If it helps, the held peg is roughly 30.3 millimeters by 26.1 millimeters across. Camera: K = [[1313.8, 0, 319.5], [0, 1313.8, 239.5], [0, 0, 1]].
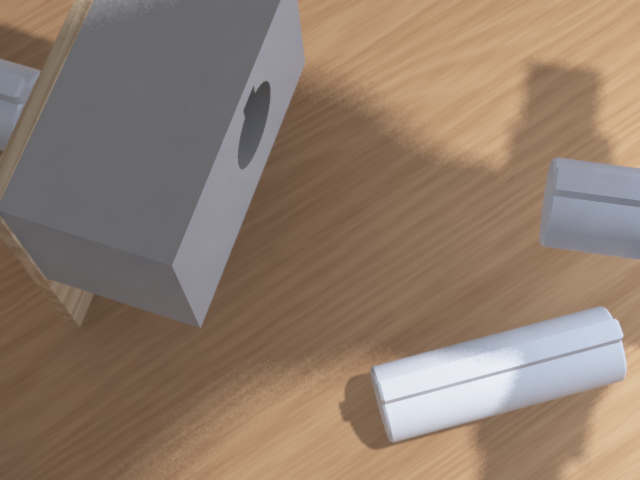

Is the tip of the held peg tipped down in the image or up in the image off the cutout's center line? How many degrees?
down, 9°

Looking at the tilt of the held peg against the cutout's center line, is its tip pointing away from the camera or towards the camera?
towards

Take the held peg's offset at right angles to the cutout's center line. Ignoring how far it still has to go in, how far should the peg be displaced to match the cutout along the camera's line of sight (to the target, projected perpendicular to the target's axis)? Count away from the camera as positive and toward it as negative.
+6 mm
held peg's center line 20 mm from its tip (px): [615, 210]
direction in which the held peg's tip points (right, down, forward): [-0.99, -0.14, 0.09]
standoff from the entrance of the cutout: 91 mm
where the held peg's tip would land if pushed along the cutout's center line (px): [252, 115]
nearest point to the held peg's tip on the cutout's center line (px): [543, 210]
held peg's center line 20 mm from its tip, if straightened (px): [613, 221]
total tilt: 10°
